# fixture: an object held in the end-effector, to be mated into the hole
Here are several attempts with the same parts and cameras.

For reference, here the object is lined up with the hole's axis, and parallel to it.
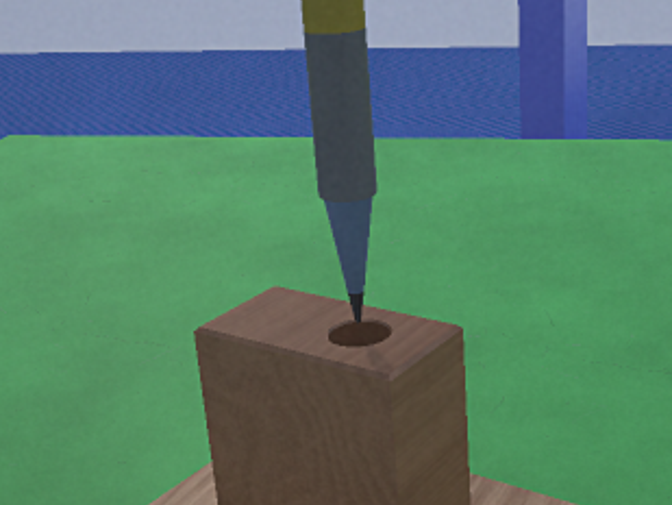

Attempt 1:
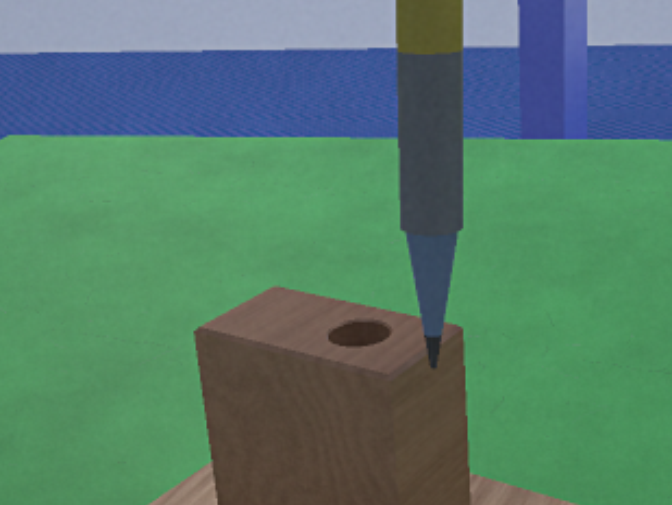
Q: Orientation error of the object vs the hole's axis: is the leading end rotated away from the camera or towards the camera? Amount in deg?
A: Towards, 4°

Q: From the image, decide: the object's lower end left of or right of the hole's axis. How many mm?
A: Right, 12 mm

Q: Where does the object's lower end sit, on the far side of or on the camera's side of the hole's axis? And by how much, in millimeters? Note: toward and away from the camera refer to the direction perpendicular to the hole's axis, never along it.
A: Camera's side, 16 mm
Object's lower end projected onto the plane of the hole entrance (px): (433, 368)
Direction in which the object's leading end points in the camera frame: [0.02, 0.95, 0.30]

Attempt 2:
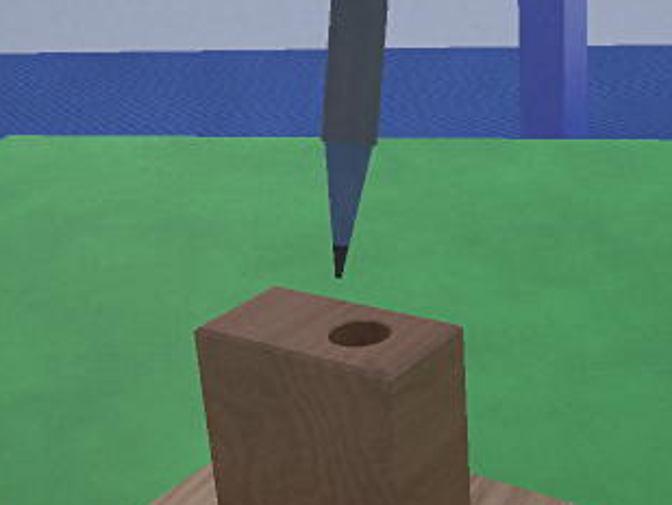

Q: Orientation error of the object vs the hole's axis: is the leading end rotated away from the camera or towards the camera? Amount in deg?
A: Towards, 17°

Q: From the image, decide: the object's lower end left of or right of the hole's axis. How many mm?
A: Left, 3 mm

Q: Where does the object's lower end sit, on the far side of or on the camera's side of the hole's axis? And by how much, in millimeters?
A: Far side, 4 mm
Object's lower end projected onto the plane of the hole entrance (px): (342, 325)
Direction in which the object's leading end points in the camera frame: [-0.08, 0.99, 0.08]

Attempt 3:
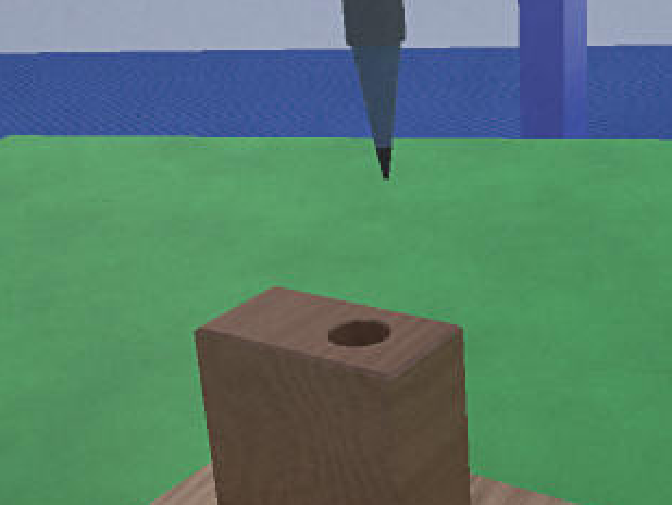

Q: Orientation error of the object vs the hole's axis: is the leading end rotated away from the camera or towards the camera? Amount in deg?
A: 0°

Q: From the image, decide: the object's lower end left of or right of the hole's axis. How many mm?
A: Right, 7 mm

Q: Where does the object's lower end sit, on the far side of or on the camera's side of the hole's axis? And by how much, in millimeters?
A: Far side, 5 mm
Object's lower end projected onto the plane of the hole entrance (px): (395, 319)
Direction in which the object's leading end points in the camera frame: [0.07, 0.92, 0.38]

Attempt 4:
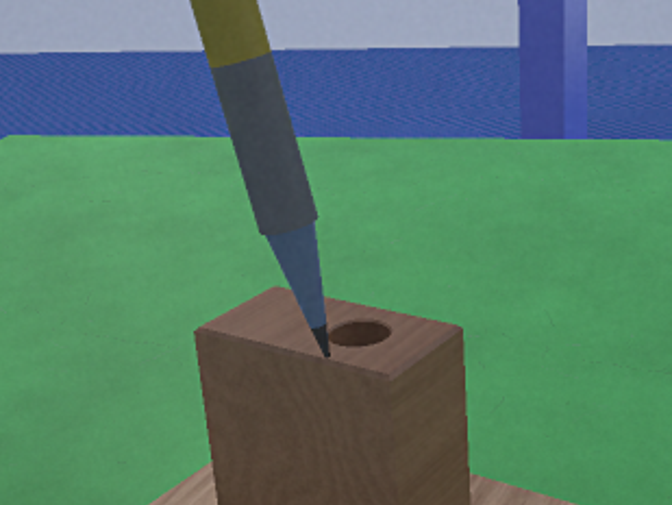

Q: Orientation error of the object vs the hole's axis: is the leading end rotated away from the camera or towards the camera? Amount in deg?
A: Towards, 5°

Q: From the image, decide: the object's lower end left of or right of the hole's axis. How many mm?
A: Left, 6 mm

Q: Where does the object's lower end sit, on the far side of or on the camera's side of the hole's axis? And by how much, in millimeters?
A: Camera's side, 9 mm
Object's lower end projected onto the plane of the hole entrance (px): (327, 358)
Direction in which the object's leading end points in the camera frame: [0.25, 0.93, 0.28]

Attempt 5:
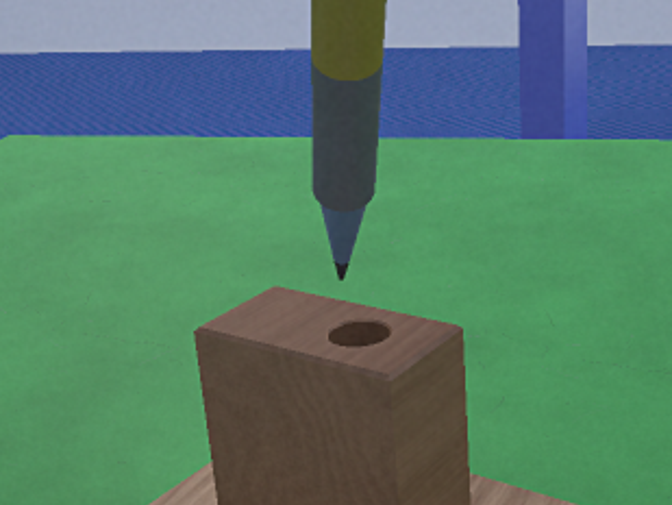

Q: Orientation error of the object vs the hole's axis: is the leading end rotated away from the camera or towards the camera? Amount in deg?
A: Away, 31°

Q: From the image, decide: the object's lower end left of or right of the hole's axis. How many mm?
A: Left, 2 mm

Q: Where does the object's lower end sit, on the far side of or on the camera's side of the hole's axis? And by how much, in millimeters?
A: Far side, 1 mm
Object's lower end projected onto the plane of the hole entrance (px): (345, 330)
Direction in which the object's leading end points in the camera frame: [-0.06, 0.61, 0.79]

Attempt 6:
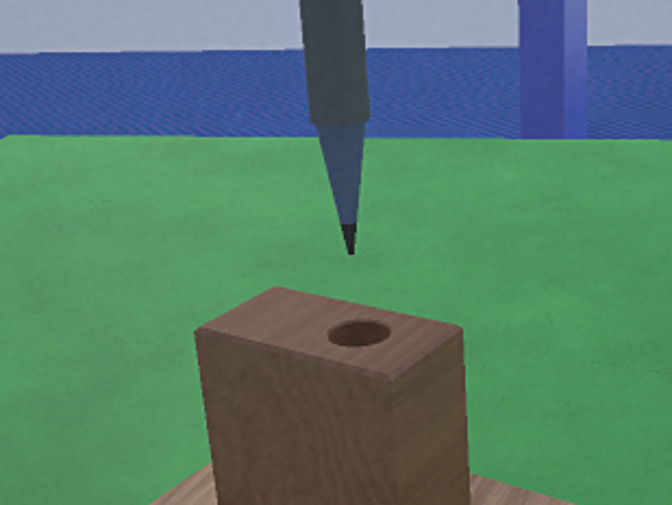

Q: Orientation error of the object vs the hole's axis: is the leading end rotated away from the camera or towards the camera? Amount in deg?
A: 0°

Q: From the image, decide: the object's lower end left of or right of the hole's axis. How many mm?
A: 0 mm

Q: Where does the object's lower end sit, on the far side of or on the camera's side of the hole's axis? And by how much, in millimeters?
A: 0 mm
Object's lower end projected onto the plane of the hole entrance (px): (357, 333)
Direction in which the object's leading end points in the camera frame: [0.06, 0.93, 0.37]

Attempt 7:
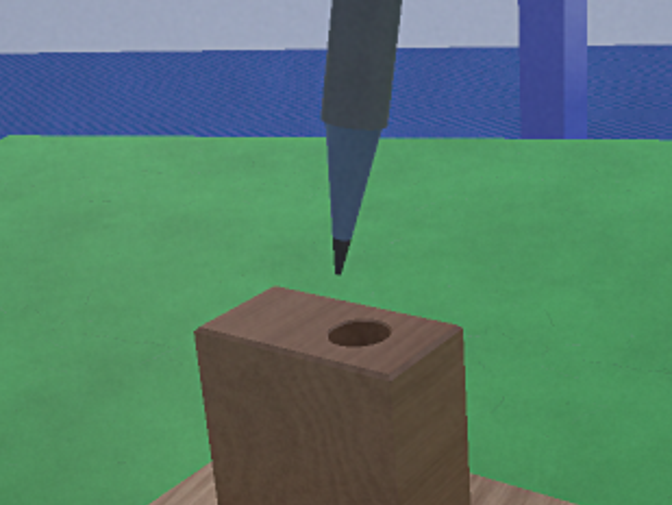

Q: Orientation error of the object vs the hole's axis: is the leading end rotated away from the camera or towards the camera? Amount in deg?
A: Towards, 2°

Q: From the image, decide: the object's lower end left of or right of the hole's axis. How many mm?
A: Left, 3 mm

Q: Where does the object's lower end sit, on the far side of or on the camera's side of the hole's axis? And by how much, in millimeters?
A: Camera's side, 20 mm
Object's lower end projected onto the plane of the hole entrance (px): (347, 386)
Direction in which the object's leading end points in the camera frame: [-0.12, 0.94, 0.32]
